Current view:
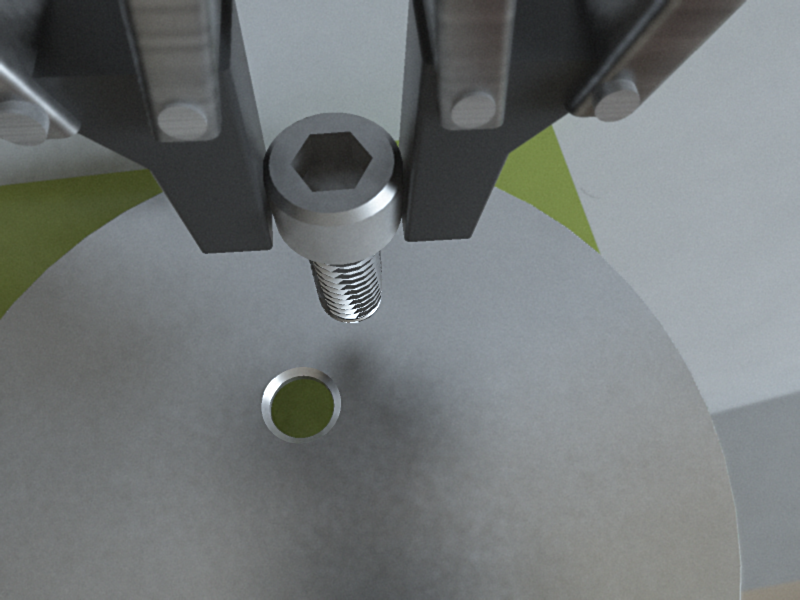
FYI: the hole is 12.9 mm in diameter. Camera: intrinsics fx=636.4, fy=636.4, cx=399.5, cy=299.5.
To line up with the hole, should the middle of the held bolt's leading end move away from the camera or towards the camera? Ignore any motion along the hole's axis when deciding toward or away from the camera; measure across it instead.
towards
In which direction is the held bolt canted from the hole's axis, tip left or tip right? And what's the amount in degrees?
right, 3°
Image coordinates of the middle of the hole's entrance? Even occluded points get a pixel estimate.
[301, 404]
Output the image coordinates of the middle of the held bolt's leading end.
[350, 295]
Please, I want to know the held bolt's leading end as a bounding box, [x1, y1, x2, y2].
[320, 268, 381, 323]
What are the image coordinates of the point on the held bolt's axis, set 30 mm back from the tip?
[337, 202]
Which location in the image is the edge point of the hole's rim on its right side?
[333, 399]
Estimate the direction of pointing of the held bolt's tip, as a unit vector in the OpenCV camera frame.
[-0.01, 0.44, 0.90]
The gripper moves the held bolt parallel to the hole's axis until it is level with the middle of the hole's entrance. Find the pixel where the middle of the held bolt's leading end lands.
[352, 333]
